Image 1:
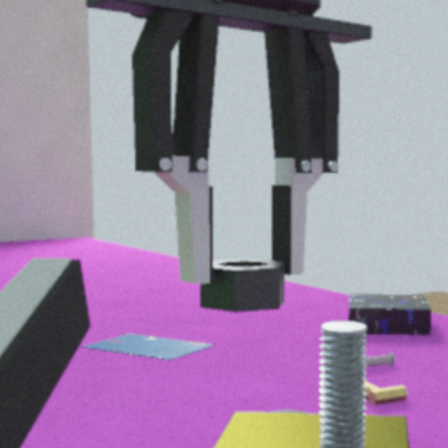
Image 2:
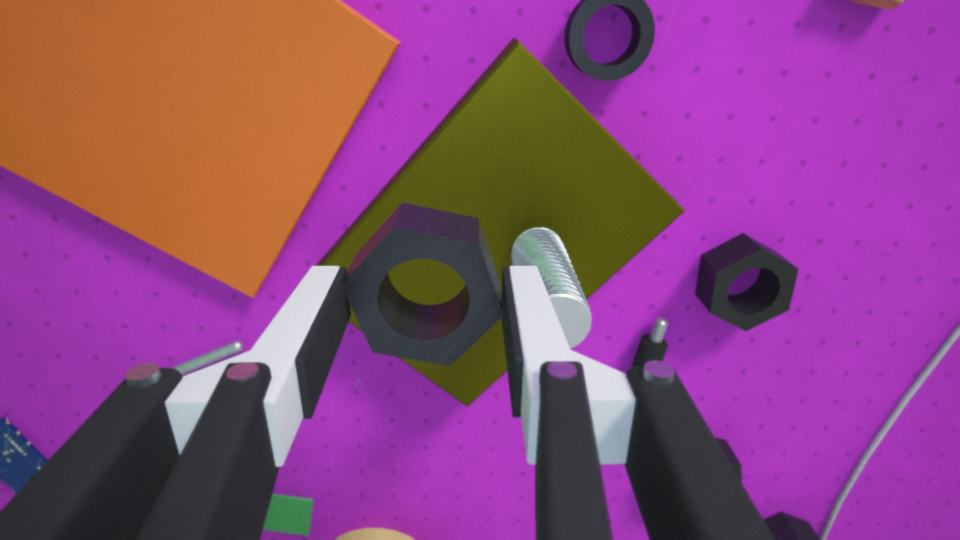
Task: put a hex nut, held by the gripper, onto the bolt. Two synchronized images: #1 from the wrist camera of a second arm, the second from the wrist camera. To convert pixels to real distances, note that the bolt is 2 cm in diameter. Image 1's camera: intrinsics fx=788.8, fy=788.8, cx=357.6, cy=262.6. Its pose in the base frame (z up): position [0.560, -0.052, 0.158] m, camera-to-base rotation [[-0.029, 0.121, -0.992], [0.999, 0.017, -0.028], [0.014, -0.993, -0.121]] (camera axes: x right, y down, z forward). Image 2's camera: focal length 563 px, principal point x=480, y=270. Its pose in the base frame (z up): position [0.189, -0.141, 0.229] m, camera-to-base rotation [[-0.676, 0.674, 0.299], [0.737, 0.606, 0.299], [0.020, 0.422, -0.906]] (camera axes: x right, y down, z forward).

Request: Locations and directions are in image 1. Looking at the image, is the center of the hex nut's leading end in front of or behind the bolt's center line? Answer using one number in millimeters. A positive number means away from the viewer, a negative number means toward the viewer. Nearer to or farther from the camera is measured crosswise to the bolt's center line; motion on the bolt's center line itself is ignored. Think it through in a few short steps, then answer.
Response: Image 1: leading end at x=243, y=304, bolt at x=344, y=326
Image 2: leading end at x=428, y=268, bolt at x=558, y=324
Let g be the gap along the axis, d the offset away from image 1's camera, and s the offset to the right in image 1
s ≈ -41.9 mm
In image 1 it looks 8.4 mm out along the axis: 0.98 g + 0.2 d + 0.01 s = 8.4
In image 2 it looks -27.5 mm across the axis (right is positive): 0.8 d + 0.6 s = -27.5
Solving: g = 9.6 mm, d = -3.0 mm
Answer: -3.0
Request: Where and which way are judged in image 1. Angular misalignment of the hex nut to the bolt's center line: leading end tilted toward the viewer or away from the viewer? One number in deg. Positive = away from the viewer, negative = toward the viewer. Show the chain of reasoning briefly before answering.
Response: If it were straight, the hex nut would be seen about 80° from end-on
It's seen about 80° from end-on
Its back end leans 80 - 80 = 0°
Answer: 0
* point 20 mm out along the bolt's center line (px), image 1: x=344, y=279
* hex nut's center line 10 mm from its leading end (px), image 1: x=243, y=280
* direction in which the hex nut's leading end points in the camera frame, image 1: [-0.01, 0.99, 0.12]
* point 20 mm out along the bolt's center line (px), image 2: x=570, y=364
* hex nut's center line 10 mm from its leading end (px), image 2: x=425, y=286
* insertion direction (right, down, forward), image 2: [-0.02, -0.42, 0.91]
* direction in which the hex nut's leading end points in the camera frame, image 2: [-0.02, -0.42, 0.91]
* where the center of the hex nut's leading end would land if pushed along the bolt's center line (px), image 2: x=430, y=253
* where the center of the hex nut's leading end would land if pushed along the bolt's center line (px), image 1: x=243, y=327
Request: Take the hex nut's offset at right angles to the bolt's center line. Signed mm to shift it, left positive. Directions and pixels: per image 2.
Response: -33.1 mm
